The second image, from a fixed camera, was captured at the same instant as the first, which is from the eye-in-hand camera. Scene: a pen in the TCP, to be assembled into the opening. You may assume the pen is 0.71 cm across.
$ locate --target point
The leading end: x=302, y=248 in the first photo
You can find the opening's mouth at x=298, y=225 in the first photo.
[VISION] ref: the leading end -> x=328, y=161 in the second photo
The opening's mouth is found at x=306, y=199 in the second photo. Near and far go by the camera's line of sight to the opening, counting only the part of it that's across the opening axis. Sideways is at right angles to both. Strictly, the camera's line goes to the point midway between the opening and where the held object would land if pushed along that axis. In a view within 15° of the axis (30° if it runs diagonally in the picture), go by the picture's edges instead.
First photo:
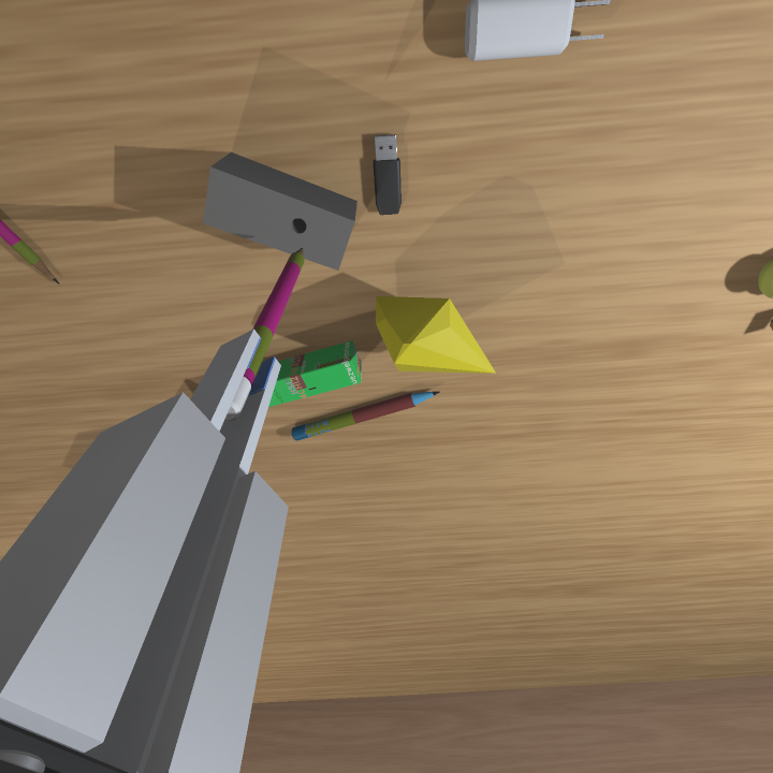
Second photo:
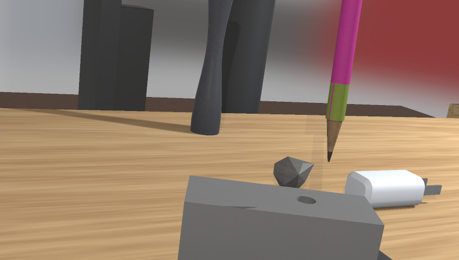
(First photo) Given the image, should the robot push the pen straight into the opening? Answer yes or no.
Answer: No. Move the pen 6 mm left and 3 mm closer to the camera. Then guide it straight in.
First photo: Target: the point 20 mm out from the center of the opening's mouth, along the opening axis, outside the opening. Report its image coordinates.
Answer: x=293, y=238
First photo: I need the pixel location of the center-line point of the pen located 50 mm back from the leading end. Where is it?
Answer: x=284, y=285
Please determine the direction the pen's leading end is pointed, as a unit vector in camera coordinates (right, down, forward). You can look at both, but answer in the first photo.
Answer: [-0.01, -0.57, 0.82]
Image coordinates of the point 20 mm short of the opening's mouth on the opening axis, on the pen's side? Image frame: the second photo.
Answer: x=314, y=152
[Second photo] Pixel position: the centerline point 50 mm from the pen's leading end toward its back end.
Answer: x=347, y=31
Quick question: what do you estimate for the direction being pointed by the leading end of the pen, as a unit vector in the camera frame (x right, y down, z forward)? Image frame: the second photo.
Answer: [-0.10, 0.97, 0.22]
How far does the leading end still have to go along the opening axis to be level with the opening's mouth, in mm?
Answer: 18 mm
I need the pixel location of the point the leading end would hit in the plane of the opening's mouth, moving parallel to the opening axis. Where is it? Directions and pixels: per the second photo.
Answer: x=320, y=205
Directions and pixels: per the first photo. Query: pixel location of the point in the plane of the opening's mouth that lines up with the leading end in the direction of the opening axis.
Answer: x=306, y=236
